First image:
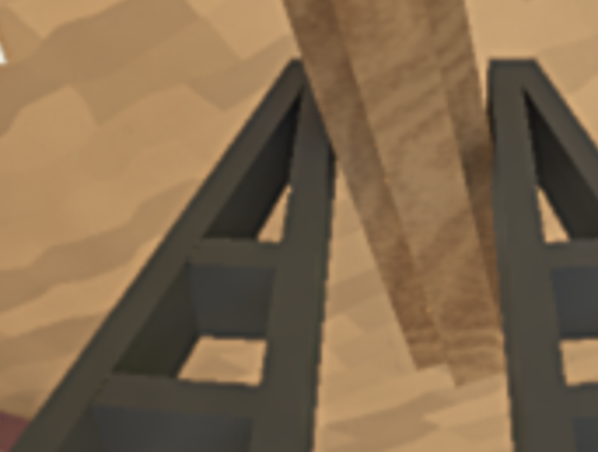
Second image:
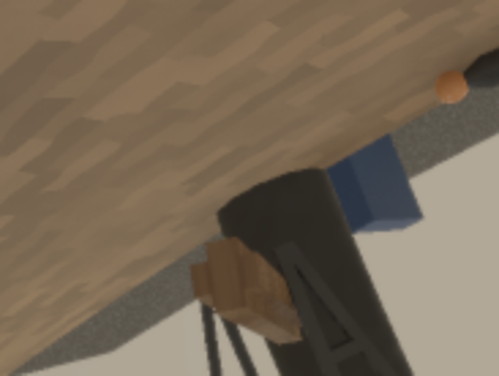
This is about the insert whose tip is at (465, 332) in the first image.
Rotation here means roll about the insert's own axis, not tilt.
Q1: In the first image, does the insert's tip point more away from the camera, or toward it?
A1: away
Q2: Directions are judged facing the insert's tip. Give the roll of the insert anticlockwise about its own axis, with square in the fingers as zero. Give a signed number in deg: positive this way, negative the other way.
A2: -15
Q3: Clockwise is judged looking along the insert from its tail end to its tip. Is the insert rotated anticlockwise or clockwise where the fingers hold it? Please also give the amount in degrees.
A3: anticlockwise, 15°
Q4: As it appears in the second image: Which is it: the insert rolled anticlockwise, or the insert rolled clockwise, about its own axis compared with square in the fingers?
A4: clockwise
